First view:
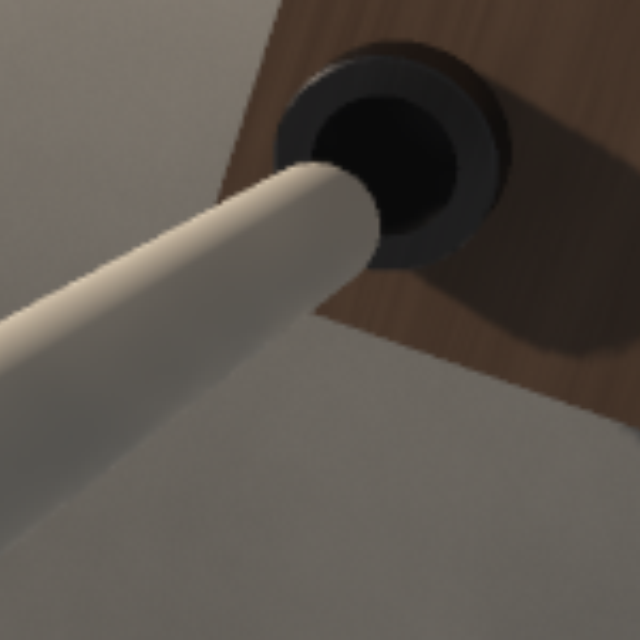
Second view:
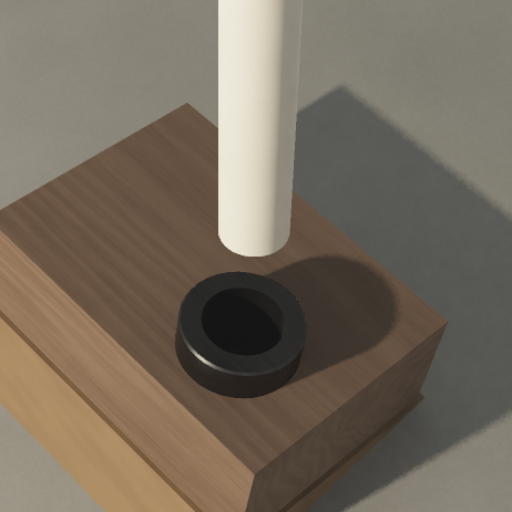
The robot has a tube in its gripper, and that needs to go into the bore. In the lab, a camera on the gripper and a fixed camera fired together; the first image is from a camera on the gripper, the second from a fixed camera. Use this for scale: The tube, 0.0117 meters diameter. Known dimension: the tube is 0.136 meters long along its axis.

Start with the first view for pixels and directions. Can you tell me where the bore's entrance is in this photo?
(384, 166)
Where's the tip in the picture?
(315, 226)
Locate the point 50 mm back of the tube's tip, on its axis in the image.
(99, 367)
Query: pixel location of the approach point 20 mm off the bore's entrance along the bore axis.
(329, 226)
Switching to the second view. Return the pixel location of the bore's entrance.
(243, 321)
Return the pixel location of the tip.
(254, 230)
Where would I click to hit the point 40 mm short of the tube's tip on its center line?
(259, 33)
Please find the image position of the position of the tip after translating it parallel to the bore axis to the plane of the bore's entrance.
(236, 318)
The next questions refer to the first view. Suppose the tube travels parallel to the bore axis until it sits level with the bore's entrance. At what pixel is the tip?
(383, 154)
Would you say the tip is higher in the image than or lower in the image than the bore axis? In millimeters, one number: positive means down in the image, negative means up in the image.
-1
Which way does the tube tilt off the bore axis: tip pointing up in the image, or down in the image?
Down
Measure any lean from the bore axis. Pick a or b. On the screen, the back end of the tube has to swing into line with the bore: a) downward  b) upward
a
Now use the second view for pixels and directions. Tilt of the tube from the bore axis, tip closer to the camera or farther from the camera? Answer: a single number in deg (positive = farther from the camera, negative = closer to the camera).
-2
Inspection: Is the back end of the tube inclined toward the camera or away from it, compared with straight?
The back end is inclined 2° away from the camera.
